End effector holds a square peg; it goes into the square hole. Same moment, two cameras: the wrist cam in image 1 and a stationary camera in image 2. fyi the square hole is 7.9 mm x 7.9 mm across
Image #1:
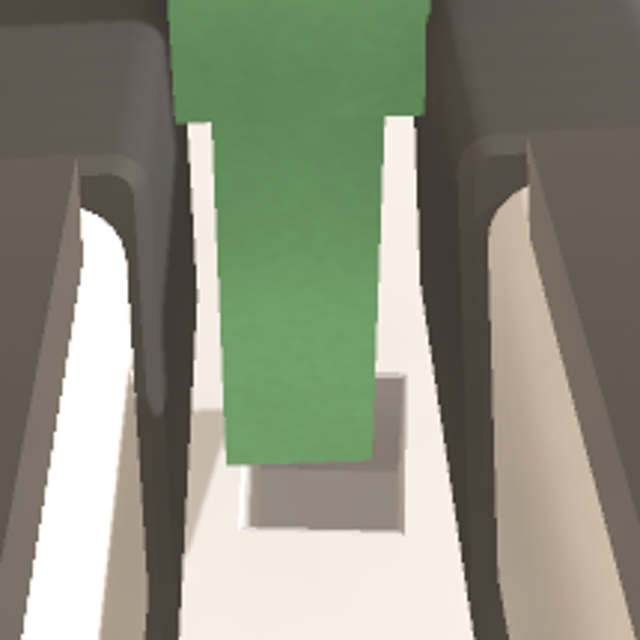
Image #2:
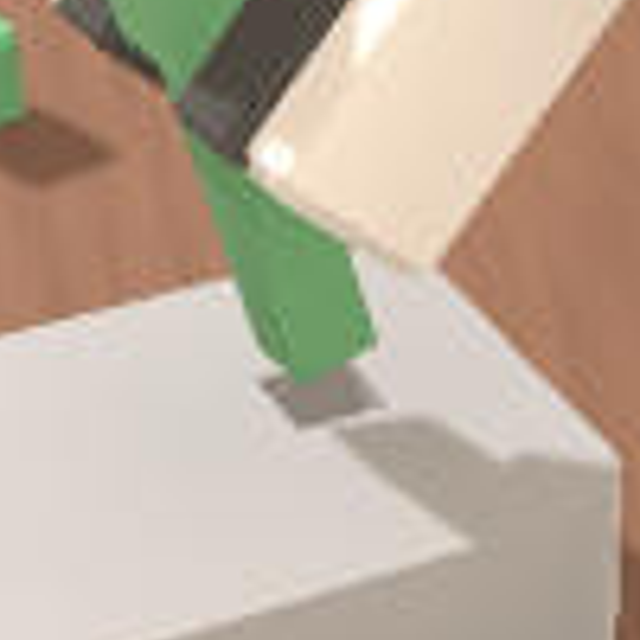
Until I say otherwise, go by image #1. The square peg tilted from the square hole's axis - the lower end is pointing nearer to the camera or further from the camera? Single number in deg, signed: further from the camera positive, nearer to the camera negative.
-14
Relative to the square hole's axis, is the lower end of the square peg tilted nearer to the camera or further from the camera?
Nearer
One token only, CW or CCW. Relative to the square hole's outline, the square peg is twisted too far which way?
CCW
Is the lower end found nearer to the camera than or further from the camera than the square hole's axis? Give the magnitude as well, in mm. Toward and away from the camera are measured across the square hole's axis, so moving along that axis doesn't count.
Further, 1 mm
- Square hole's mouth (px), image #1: (323, 450)
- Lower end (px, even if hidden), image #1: (296, 403)
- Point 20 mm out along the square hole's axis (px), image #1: (318, 321)
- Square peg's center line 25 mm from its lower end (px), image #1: (294, 92)
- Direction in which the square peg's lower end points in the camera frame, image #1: [0.00, 0.69, 0.72]
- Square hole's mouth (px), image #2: (323, 391)
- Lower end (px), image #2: (319, 348)
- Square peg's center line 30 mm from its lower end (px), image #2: (210, 24)
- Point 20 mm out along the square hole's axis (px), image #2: (314, 168)
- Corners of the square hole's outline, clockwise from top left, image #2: (257, 379), (347, 354), (390, 403), (299, 428)
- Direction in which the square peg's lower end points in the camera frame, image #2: [0.18, 0.68, 0.71]
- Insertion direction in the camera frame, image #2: [-0.04, 0.77, 0.64]
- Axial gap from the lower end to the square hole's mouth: 5 mm
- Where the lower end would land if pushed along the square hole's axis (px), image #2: (321, 402)
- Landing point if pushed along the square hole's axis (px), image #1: (298, 433)
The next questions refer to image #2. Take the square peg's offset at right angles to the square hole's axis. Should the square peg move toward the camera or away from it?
away
